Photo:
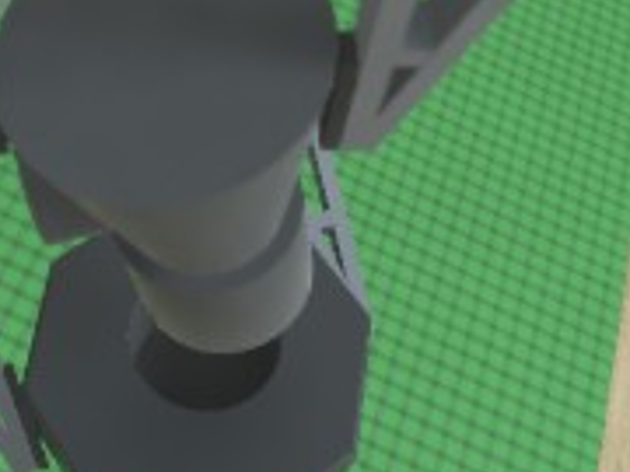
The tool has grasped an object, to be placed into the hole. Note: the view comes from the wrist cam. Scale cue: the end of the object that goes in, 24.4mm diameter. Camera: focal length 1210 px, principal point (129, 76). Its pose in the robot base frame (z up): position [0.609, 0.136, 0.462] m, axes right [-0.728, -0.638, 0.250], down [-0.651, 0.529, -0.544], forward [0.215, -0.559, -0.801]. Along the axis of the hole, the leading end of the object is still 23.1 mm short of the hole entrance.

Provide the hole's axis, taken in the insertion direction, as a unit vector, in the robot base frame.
[-0.16, -0.24, -0.96]

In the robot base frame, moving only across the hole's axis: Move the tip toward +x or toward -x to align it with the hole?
+x

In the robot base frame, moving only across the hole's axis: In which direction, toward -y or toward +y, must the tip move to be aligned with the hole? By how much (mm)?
2 mm +y

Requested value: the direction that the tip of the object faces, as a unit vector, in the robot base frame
[-0.29, -0.30, -0.91]

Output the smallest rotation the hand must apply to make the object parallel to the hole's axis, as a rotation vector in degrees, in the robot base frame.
[4, -8, 1]

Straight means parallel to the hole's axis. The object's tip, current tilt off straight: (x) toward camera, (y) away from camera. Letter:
x

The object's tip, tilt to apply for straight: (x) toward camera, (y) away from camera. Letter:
y

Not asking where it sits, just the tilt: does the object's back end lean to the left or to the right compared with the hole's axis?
Left
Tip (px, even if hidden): (229, 285)
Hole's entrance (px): (205, 334)
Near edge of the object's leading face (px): (223, 346)
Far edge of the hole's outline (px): (212, 262)
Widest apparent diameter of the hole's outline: 155 px
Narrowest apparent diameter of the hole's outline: 148 px
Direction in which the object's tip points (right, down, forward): [0.18, 0.53, 0.83]
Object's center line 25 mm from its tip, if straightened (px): (237, 216)
